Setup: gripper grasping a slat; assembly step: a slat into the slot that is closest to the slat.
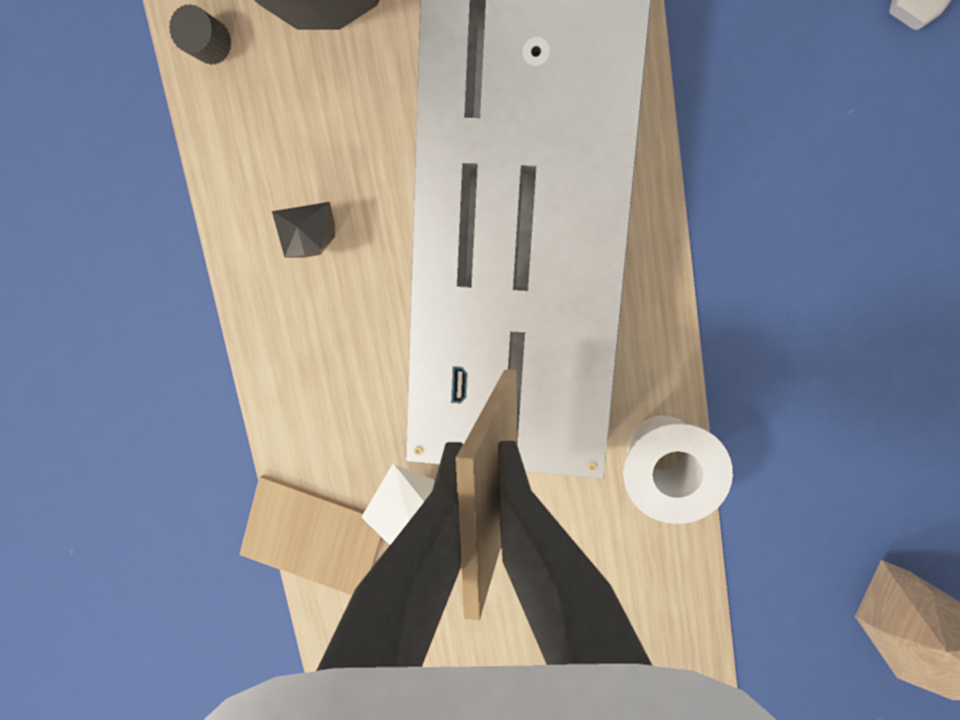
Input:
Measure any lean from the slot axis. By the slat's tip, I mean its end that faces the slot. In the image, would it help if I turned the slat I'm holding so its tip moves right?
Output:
No
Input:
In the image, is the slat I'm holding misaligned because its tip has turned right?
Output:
Yes
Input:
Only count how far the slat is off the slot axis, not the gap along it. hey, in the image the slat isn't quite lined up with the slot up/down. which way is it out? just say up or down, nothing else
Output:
down
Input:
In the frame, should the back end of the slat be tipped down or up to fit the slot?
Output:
up
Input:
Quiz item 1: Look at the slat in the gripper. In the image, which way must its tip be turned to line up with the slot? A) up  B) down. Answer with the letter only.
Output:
B
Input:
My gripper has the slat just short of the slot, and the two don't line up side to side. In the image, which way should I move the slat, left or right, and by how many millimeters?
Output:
Left, 1.0 mm
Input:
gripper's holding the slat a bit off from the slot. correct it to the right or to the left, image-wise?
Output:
to the left
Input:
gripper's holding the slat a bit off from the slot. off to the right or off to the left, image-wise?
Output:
to the right
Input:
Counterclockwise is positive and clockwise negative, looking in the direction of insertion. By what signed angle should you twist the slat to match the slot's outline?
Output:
-4°
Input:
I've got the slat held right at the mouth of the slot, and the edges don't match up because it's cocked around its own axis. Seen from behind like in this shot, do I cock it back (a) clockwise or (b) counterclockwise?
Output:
a
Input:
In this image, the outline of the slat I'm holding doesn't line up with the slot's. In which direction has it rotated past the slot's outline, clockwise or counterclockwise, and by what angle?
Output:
Counterclockwise, 4°.
